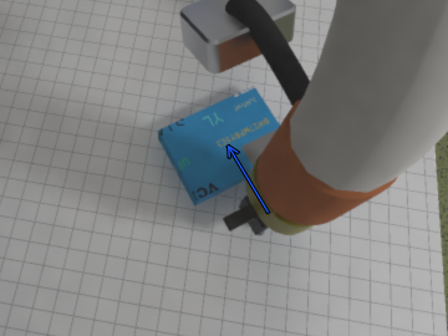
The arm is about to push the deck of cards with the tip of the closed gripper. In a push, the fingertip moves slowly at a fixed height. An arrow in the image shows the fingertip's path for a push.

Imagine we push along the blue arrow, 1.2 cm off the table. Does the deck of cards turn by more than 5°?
No.

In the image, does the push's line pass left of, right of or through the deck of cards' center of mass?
Through it

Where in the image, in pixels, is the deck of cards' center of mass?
(225, 144)

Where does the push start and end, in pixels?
From (268, 212) to (228, 146)
